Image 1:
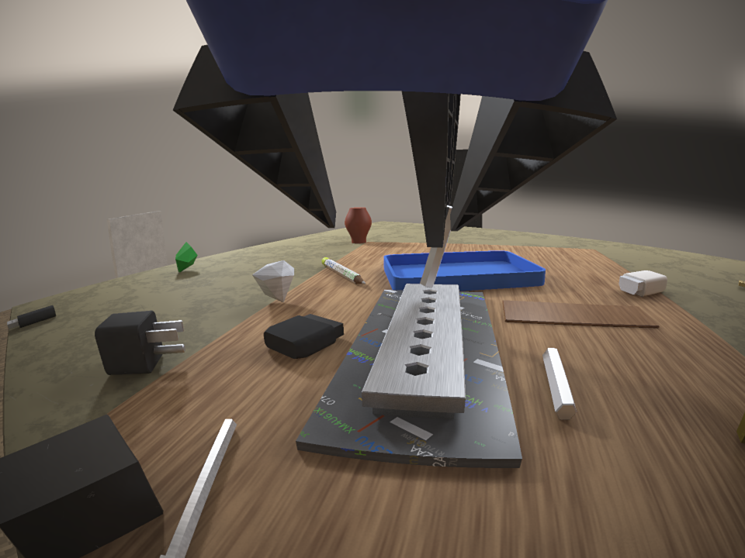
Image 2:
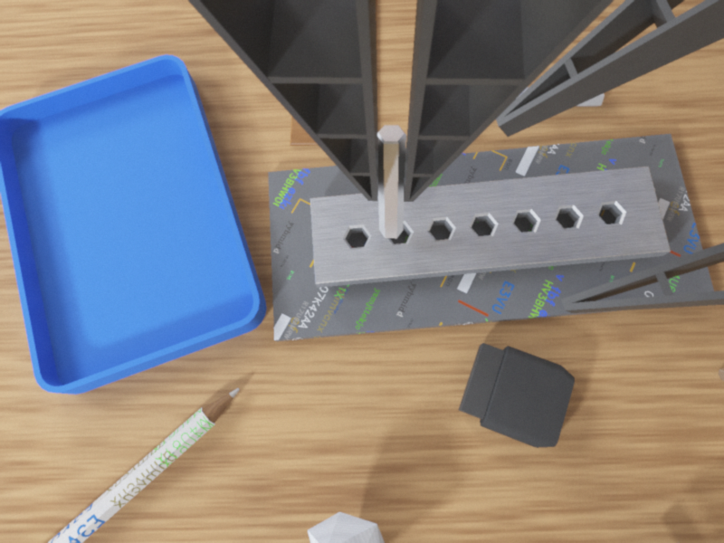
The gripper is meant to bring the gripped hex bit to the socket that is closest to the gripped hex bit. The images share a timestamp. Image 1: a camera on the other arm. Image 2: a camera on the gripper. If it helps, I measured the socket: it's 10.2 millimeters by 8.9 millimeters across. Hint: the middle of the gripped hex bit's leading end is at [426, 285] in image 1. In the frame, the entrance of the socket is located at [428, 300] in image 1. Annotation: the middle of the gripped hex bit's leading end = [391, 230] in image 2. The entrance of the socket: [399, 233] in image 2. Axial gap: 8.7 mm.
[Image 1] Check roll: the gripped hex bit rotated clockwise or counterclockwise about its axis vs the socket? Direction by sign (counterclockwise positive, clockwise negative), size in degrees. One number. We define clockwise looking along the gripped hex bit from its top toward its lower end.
-7
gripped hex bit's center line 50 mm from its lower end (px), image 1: [449, 210]
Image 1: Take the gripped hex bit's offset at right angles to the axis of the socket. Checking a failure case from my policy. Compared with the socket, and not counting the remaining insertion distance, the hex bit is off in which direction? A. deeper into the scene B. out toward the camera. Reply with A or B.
A
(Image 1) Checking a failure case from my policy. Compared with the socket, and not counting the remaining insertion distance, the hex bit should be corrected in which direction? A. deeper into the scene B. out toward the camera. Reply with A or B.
B
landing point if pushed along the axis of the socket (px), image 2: [390, 237]
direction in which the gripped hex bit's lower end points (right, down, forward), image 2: [0.05, 0.53, 0.85]
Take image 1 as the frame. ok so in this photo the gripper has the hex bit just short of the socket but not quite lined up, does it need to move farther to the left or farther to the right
farther to the right
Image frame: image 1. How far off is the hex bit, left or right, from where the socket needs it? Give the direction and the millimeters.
2 mm left
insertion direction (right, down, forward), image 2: [0.04, 0.27, 0.96]
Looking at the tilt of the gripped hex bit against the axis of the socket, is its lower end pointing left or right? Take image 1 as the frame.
left
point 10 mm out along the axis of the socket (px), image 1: [428, 285]
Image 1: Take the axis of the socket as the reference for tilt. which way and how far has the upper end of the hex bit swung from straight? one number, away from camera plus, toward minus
-2°
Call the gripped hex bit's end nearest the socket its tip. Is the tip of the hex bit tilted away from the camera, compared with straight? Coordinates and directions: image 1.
Yes
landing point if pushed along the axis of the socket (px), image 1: [426, 298]
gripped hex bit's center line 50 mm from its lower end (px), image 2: [391, 138]
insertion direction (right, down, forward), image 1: [0.03, 0.96, 0.26]
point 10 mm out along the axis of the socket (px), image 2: [399, 224]
